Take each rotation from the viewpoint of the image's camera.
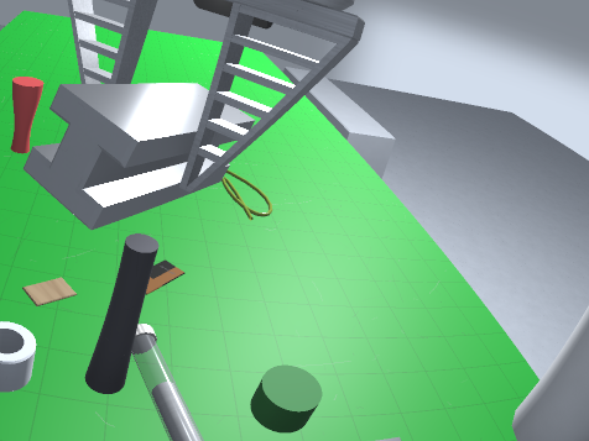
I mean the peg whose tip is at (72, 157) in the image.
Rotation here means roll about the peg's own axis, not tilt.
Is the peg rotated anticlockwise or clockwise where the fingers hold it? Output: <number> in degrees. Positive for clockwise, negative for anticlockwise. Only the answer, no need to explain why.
10
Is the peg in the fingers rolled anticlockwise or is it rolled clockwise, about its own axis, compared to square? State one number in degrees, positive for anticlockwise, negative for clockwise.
-10
